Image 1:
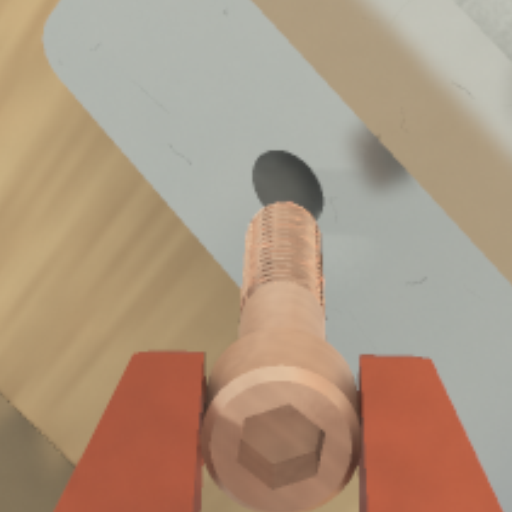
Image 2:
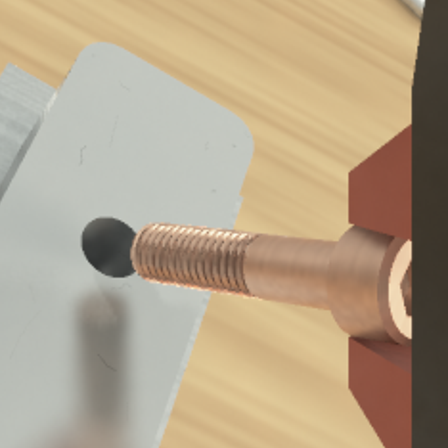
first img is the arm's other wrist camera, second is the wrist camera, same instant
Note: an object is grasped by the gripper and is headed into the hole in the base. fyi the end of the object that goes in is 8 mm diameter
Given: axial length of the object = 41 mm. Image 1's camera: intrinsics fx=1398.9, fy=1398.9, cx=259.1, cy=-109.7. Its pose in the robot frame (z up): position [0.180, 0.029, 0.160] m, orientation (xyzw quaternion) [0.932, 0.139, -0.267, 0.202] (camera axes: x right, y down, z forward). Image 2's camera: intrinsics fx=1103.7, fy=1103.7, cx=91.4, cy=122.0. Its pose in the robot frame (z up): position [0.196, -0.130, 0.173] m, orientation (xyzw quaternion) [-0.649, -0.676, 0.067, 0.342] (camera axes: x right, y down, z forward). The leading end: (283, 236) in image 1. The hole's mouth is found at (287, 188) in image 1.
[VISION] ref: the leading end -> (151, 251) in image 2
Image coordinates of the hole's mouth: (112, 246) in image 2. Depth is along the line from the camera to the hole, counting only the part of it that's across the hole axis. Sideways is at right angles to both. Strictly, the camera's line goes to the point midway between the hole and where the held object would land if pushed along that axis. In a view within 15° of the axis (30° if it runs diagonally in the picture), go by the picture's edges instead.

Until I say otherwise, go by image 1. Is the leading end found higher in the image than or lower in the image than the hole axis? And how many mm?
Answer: 3.5 mm lower

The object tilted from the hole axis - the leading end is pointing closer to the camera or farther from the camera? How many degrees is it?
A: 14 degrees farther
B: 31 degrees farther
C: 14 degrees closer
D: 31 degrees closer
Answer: B

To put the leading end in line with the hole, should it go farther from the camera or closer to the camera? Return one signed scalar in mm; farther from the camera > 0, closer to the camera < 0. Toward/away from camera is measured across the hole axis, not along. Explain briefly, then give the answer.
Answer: Image 1: leading end at (283, 236), hole at (287, 188)
Image 2: leading end at (151, 251), hole at (112, 246)
Let g be the gap along the axis, d the offset away from image 1's camera, and s the offset downward in image 1
s ≈ 3.5 mm
In image 1 it looks 3.5 mm out along the axis: 0.71 g + 0.71 d - 0.01 s = 3.5
In image 2 it looks 4.3 mm across the axis (right is positive): -0.98 d + 0.22 s = 4.3
Solving: g = 8.6 mm, d = -3.6 mm
So: 3.6
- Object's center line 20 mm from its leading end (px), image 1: (282, 322)
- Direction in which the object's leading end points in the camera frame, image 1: [0.02, -0.15, 0.99]
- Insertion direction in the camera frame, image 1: [0.55, -0.30, 0.78]
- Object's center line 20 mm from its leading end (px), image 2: (265, 266)
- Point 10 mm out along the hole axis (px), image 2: (141, 213)
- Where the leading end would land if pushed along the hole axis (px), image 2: (125, 279)
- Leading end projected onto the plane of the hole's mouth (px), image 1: (326, 197)

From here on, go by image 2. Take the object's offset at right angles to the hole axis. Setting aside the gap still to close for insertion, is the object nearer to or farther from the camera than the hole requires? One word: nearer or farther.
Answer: nearer

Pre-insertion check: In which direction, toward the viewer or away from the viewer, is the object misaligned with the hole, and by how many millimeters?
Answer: Toward the viewer, 2.6 mm

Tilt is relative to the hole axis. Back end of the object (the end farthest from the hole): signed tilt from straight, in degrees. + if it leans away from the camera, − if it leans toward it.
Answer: -10°
